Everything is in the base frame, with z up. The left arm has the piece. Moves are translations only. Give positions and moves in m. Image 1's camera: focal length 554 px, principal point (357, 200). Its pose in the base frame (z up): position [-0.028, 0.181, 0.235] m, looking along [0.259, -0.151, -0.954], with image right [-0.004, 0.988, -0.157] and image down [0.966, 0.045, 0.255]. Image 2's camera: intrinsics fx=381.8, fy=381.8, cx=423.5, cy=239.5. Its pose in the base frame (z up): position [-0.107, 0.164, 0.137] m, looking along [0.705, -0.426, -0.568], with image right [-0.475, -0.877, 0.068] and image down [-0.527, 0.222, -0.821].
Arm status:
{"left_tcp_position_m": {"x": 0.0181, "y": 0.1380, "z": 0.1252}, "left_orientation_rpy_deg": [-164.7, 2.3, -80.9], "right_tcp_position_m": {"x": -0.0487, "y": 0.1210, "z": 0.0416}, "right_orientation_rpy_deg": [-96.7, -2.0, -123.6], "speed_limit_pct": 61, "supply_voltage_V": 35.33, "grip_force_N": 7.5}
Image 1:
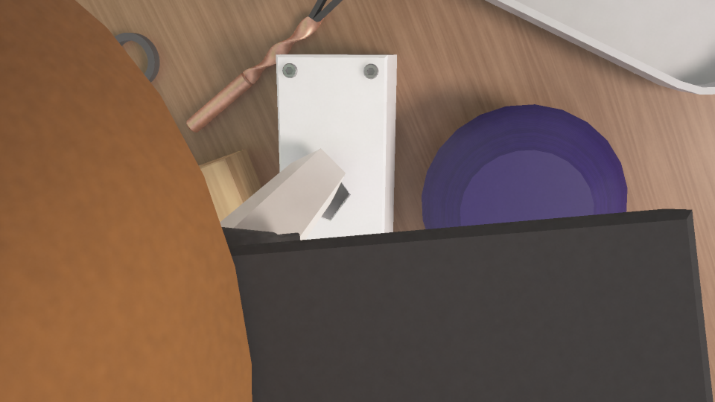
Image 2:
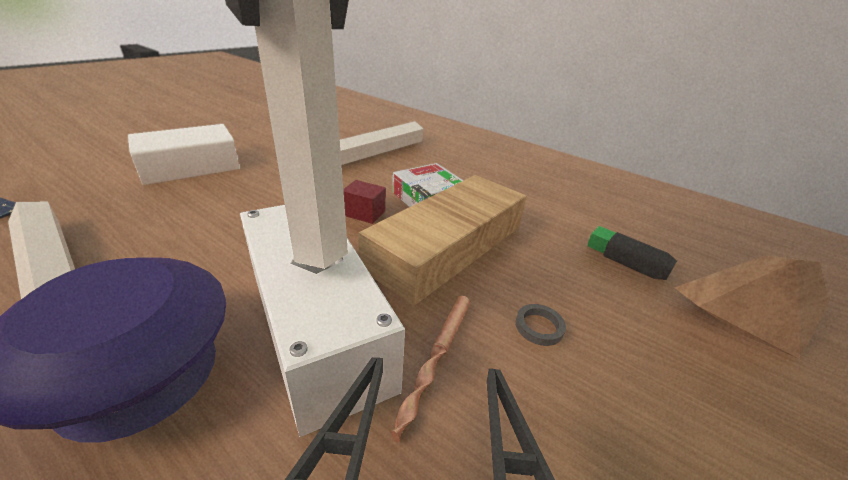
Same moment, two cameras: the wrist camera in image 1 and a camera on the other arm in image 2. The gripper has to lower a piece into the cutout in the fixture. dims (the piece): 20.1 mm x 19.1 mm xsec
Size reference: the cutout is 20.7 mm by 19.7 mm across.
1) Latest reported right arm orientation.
[-96.7, -2.0, -123.6]
